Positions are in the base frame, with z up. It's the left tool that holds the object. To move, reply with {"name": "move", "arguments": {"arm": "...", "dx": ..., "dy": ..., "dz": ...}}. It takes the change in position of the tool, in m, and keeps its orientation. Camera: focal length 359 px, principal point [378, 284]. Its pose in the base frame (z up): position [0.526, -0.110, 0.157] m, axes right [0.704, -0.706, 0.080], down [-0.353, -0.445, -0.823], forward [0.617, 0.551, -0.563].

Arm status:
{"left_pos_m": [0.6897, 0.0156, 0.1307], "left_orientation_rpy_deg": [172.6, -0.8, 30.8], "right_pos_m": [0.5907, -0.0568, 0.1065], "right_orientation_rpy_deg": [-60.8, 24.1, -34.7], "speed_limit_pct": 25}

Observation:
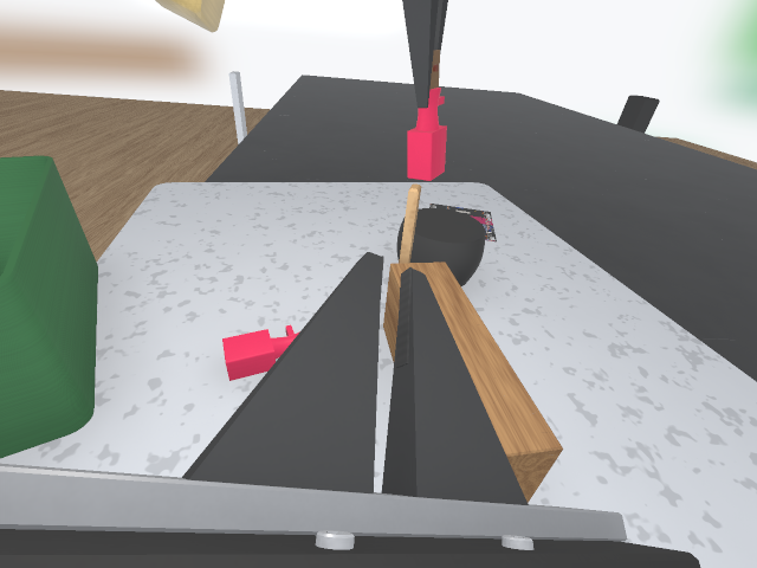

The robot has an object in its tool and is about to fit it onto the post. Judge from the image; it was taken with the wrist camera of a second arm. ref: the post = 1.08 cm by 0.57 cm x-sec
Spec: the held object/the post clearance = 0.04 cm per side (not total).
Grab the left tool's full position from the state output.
[0.6897, 0.0156, 0.1307]
